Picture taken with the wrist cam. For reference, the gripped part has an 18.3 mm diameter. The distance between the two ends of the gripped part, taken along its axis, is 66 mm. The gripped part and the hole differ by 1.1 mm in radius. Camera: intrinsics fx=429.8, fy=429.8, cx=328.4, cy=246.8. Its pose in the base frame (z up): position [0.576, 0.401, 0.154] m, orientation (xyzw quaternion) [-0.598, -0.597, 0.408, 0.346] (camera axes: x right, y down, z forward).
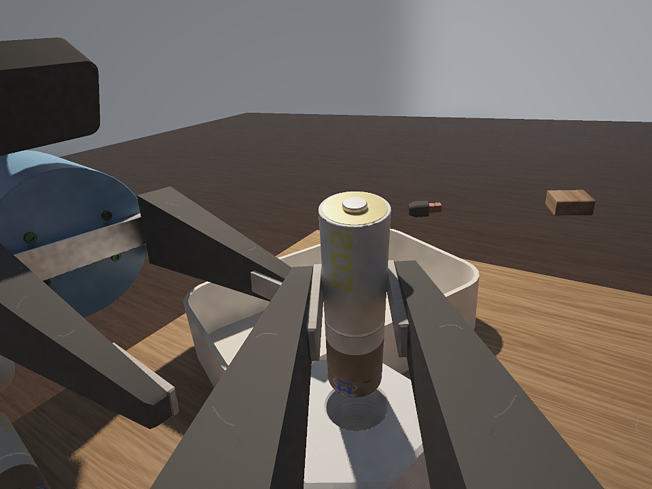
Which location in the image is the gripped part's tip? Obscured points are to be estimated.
[354, 375]
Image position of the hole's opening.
[356, 404]
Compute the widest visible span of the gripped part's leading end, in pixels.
54 px
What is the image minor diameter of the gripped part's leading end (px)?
44 px
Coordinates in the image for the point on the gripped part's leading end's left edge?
[327, 375]
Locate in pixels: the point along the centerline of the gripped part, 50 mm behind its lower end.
[354, 255]
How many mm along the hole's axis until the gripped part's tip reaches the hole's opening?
7.6 mm
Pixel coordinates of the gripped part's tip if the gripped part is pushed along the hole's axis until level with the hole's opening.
[355, 392]
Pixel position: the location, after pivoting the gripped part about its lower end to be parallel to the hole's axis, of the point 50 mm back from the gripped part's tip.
[346, 241]
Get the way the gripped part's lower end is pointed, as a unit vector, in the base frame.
[-0.16, -0.05, -0.99]
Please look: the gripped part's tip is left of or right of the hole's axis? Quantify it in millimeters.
0.0 mm
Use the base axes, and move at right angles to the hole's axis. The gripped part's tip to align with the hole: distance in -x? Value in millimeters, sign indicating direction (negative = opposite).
-5.6
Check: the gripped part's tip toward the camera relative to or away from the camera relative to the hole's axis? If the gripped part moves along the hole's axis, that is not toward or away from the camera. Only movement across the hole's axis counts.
Away
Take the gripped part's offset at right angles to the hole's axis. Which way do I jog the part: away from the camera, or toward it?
toward
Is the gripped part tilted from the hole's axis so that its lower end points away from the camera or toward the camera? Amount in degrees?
Away, 9.3 degrees
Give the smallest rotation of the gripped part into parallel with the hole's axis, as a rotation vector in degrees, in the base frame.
[3, -9, 0]
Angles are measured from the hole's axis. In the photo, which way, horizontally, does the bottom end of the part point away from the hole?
Left
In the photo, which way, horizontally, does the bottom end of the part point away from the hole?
Left
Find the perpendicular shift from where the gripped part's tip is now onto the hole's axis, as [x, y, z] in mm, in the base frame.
[5.6, 0.2, 0.0]
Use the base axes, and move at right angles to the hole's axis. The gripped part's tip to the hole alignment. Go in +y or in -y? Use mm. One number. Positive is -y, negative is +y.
-0.2
